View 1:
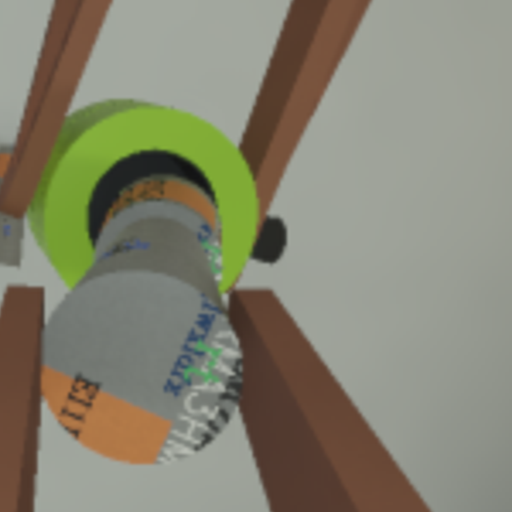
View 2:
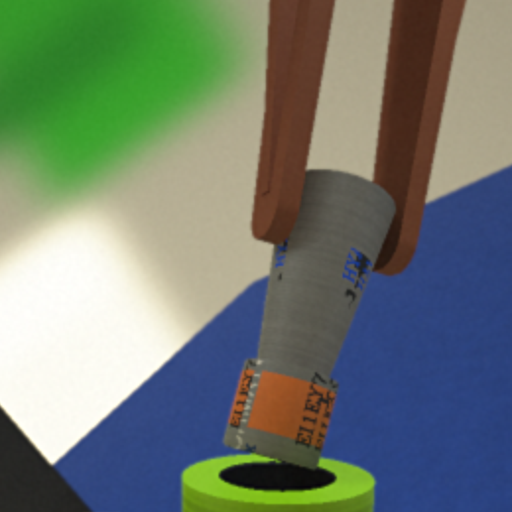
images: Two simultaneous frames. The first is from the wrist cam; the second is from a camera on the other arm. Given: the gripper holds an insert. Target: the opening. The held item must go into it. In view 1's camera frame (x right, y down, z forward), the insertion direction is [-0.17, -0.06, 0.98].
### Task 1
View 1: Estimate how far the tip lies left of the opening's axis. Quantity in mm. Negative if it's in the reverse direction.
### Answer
-1.0
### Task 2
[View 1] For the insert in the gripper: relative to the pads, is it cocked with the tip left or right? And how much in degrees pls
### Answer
8° right
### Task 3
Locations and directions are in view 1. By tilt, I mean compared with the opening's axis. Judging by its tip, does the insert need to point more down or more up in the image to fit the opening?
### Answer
down
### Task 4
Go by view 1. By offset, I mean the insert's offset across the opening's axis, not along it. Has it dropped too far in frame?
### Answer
Yes
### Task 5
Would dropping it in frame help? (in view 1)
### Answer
No
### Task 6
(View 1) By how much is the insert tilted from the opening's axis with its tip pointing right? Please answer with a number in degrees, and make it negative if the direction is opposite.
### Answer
18
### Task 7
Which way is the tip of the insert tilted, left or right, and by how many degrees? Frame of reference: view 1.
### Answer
Right, 18 degrees
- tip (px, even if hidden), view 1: (163, 229)
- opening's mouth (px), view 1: (153, 216)
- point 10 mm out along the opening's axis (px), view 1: (170, 228)
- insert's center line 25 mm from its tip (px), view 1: (153, 284)
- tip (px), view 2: (269, 457)
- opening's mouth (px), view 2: (277, 475)
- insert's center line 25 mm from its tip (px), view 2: (303, 330)
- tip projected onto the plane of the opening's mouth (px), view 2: (268, 473)
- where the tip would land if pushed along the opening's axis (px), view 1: (158, 226)
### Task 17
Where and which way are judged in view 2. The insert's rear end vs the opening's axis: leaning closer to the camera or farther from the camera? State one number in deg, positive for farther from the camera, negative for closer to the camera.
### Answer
14
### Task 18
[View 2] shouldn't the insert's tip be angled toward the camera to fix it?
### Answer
no
